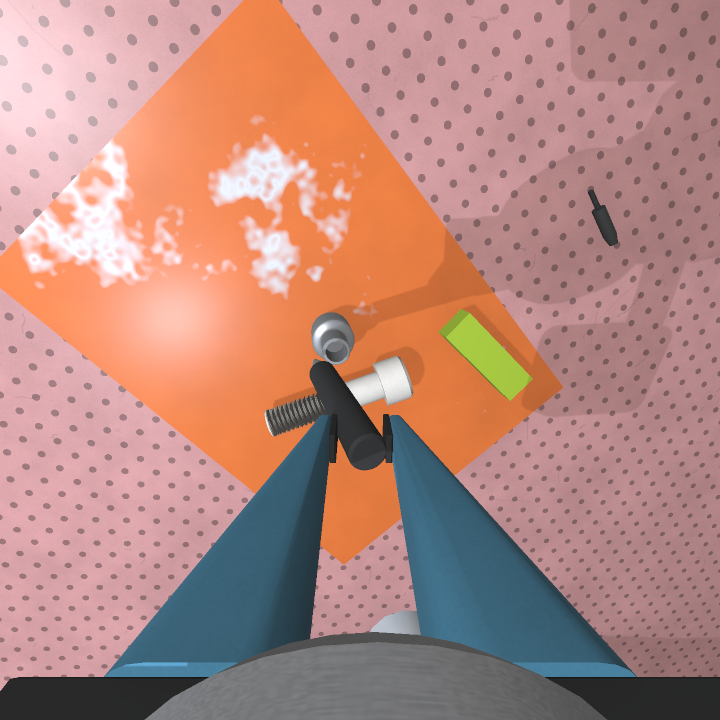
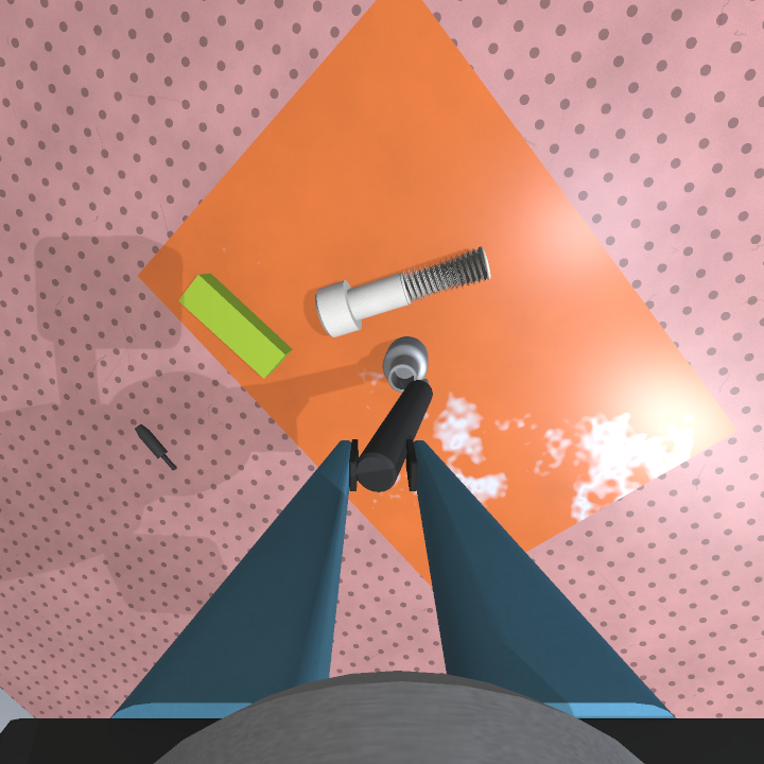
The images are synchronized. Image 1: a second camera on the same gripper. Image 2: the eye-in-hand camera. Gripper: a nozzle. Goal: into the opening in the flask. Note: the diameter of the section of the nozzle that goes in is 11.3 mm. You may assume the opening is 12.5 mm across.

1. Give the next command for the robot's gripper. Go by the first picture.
Tilt the nozzle's rear end 8° left, pivoting on its leading end. Move the nozzle 12.8 mm right. Then push it straight in.
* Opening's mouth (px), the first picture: [336, 351]
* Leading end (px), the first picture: [315, 360]
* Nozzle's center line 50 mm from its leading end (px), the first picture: [335, 395]
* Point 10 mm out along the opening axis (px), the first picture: [337, 356]
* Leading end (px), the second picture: [425, 380]
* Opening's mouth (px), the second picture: [402, 378]
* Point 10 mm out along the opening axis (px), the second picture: [401, 384]
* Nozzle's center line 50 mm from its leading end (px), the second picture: [406, 415]
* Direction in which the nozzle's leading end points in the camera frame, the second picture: [0.27, -0.27, 0.92]
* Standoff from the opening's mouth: 8.9 mm
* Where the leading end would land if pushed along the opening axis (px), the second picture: [425, 375]
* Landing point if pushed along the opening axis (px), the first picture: [314, 356]
